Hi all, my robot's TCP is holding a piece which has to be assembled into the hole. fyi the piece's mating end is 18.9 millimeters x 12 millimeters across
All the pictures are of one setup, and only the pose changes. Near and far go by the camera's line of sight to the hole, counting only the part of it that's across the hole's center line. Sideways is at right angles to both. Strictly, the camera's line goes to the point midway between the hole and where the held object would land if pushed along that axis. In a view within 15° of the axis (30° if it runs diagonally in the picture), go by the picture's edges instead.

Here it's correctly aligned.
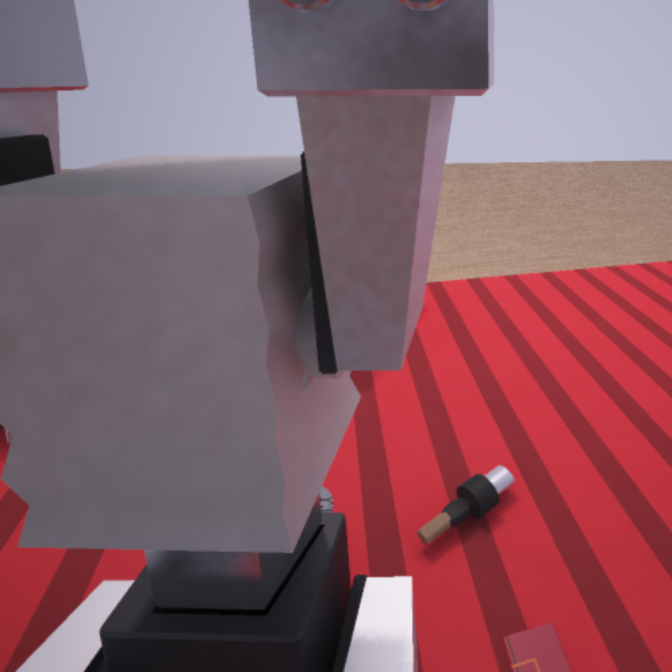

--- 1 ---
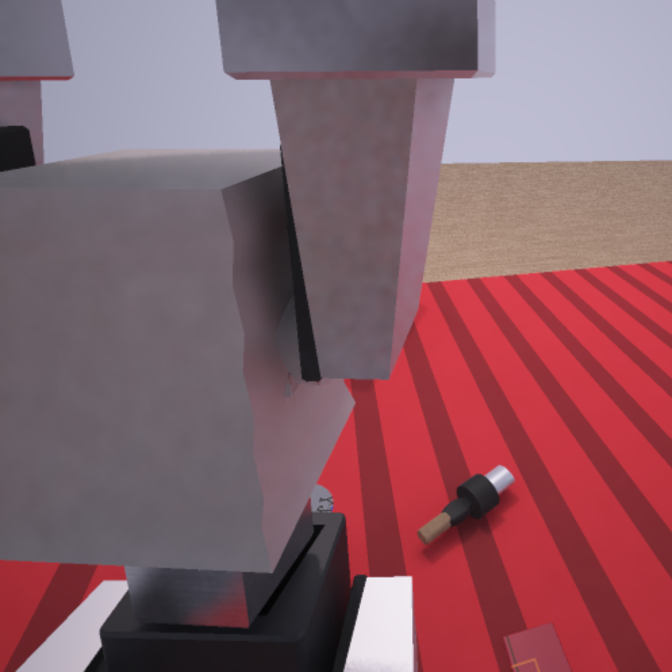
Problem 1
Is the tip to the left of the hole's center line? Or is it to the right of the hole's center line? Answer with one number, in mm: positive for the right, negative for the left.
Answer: -1.7
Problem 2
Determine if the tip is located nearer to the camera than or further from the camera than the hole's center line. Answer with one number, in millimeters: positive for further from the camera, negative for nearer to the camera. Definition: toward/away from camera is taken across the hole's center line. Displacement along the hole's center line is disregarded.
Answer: -2.2
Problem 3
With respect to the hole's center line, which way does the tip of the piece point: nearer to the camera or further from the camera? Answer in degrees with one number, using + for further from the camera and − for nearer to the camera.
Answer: 0.0
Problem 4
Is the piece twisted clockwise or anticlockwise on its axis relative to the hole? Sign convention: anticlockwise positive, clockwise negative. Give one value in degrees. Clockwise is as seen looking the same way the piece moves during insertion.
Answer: -1.5

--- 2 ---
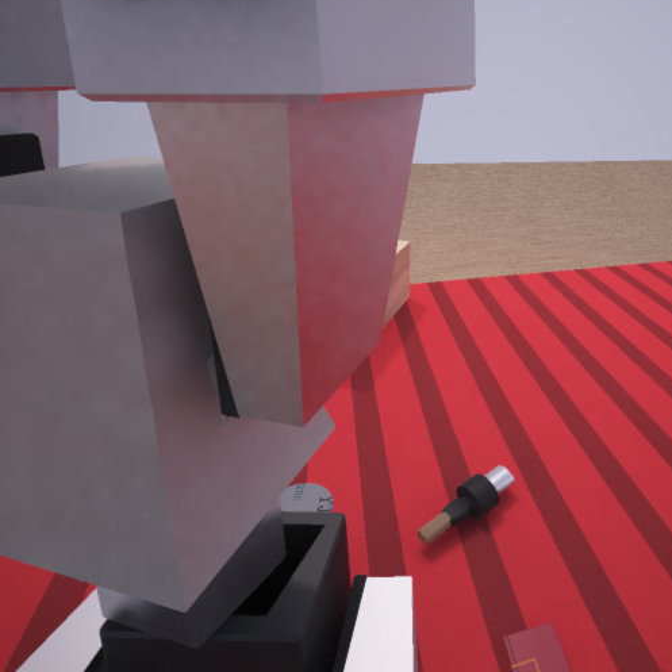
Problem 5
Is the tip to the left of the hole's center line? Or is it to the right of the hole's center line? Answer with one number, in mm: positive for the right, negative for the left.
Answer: -5.1
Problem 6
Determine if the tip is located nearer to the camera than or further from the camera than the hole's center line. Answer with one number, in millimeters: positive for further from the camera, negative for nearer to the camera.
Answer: -0.2
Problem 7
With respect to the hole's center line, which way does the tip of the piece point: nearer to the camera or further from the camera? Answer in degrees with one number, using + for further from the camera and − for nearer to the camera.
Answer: 0.0
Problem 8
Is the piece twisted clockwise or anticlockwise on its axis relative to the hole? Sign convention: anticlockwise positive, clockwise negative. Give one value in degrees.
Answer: -12.9

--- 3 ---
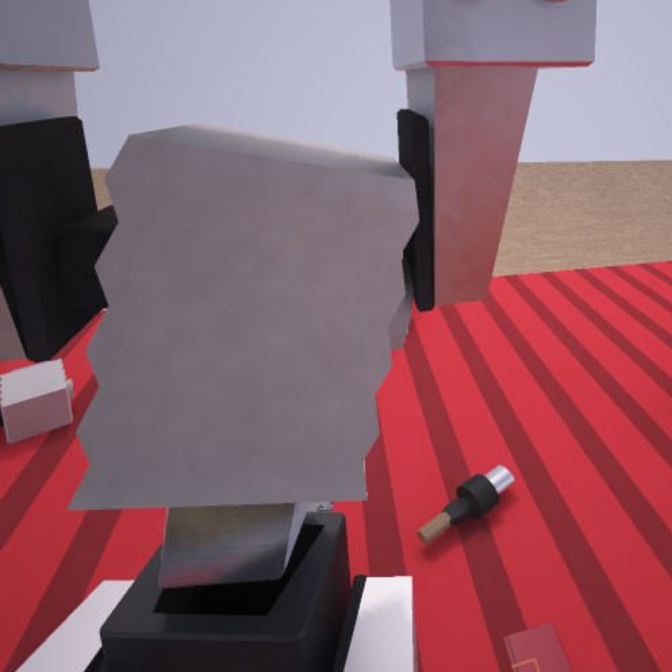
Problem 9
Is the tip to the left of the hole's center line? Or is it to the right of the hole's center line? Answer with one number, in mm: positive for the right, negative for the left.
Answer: -0.1
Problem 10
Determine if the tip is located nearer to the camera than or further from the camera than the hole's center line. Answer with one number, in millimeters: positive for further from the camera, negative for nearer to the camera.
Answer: 0.2
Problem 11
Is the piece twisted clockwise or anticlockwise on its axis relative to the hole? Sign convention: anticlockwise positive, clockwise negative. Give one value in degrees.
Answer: 17.4

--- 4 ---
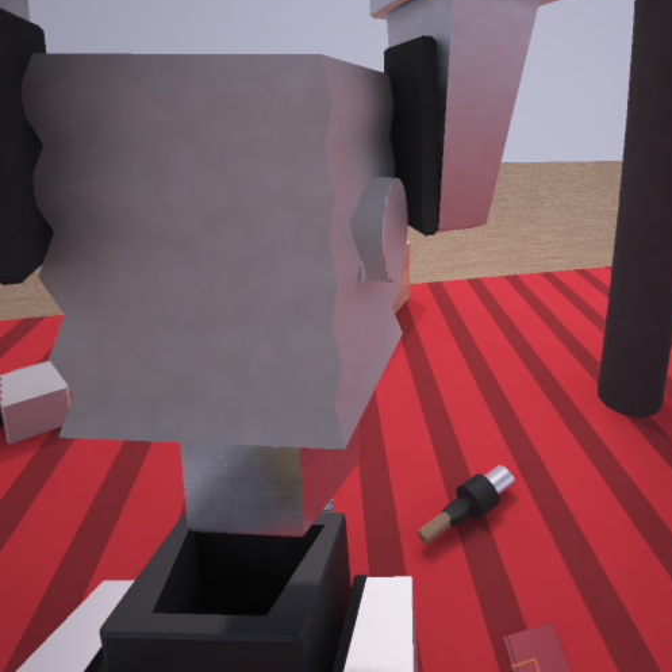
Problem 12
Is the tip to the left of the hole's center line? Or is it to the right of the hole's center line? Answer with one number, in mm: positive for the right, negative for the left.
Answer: 4.9
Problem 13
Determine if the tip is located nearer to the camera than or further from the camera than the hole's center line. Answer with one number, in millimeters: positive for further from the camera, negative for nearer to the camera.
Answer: -3.9
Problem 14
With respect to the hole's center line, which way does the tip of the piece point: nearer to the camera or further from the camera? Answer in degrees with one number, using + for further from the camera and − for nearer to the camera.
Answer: -2.8
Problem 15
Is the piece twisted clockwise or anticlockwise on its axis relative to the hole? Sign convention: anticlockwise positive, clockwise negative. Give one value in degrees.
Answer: -1.4

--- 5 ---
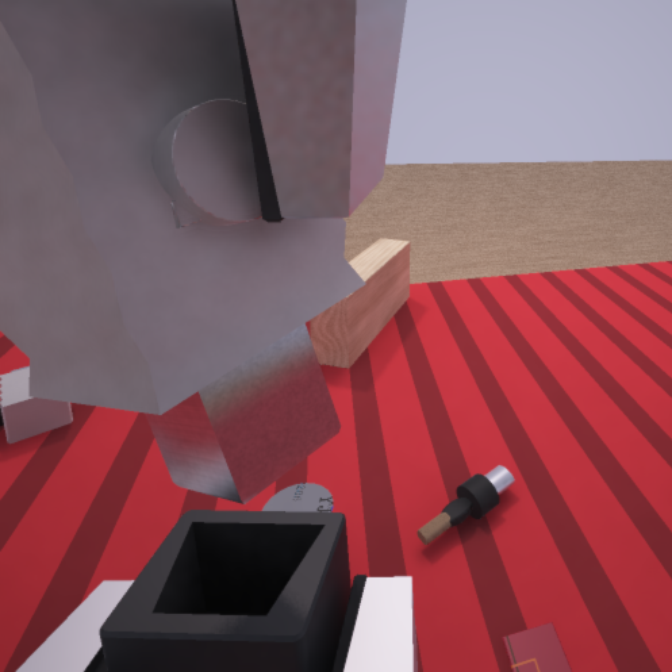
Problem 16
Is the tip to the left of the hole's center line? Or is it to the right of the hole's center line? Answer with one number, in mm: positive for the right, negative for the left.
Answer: 3.5
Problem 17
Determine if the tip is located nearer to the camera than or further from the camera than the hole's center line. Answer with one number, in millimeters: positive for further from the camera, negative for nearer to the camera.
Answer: -3.9
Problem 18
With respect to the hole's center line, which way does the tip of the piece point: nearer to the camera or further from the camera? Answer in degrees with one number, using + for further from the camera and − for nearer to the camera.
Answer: -10.9
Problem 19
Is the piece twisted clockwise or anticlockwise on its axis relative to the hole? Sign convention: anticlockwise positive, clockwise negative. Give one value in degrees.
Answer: -26.7

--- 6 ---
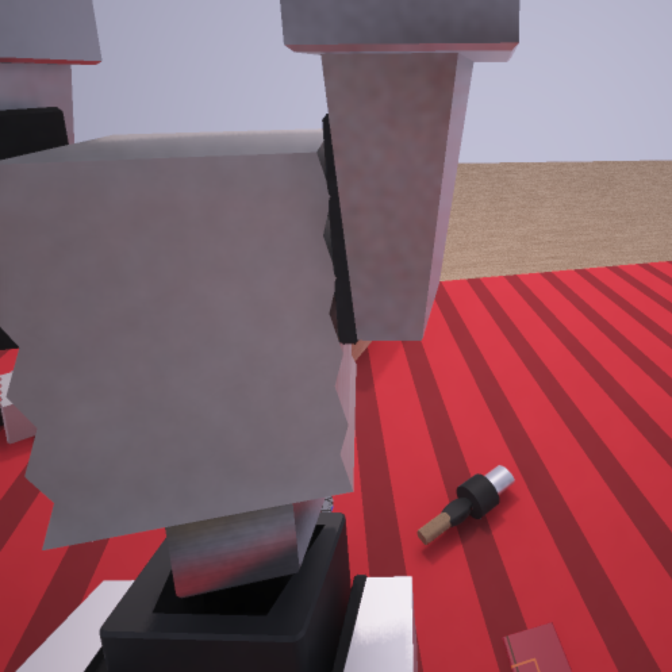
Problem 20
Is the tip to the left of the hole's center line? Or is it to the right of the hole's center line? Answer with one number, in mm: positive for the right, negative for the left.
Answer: 2.0
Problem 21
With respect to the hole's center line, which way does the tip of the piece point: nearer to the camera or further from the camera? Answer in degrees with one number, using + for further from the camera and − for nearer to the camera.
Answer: 0.0
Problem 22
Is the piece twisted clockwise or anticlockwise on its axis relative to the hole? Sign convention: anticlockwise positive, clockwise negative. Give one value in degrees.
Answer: 15.2

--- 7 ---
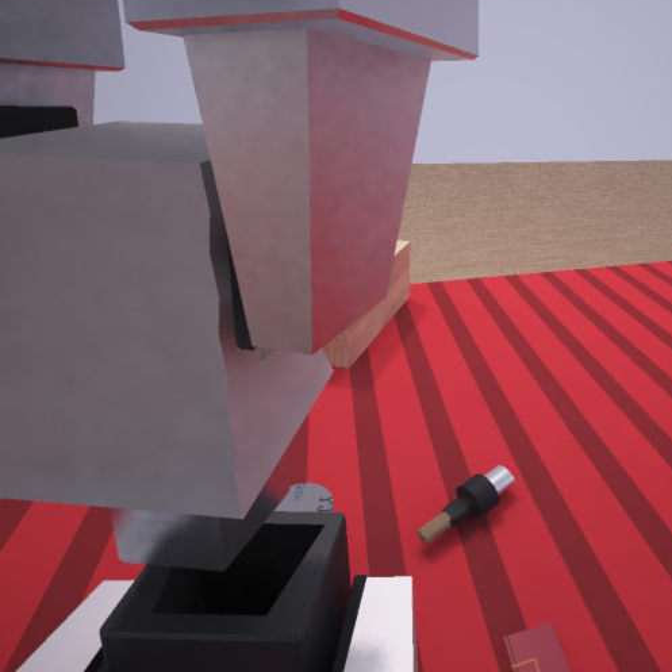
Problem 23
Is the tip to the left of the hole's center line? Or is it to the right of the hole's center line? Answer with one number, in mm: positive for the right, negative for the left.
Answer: -3.1
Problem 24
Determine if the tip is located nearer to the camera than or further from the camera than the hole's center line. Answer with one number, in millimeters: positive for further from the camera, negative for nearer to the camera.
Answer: 4.7
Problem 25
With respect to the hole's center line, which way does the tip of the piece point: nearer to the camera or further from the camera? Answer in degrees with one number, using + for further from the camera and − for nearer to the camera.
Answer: 2.6
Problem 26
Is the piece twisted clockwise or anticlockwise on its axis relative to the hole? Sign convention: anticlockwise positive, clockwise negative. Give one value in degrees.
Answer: -2.4
